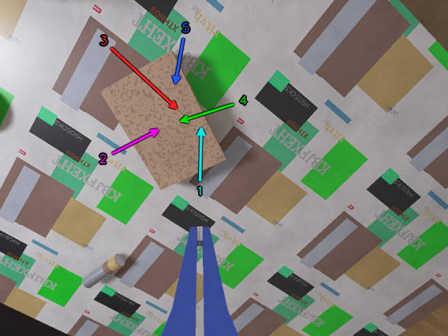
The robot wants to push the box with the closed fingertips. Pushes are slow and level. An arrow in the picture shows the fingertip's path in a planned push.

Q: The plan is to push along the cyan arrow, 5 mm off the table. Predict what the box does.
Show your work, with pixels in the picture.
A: The push goes from (200, 180) to (201, 128).
In the picture, it goes mostly up.
The center of mass is at (167, 124).
The push's line passes right of the center of mass.
Pushing up, right of the center of mass, turns it counterclockwise.
Answer: It slides, and turns counterclockwise by about 25° (seen from above).
